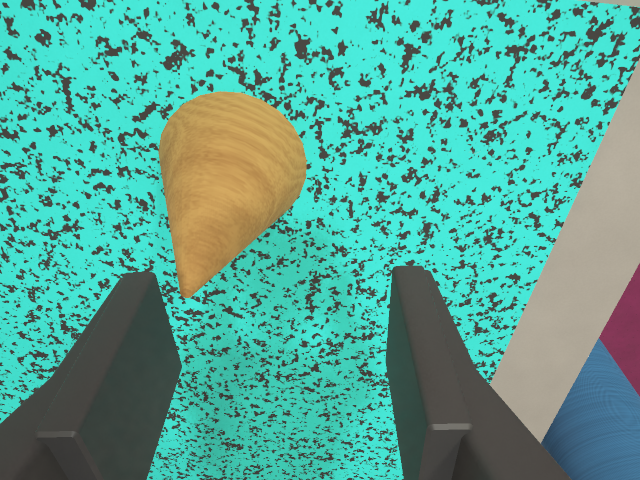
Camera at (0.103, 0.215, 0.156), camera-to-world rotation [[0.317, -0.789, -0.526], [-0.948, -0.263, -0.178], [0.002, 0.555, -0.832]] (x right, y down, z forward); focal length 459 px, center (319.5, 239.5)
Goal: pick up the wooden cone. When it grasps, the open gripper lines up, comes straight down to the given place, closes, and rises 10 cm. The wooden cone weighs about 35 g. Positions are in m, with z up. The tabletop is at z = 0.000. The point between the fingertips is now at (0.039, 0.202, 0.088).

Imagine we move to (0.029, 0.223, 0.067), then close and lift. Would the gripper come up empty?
No
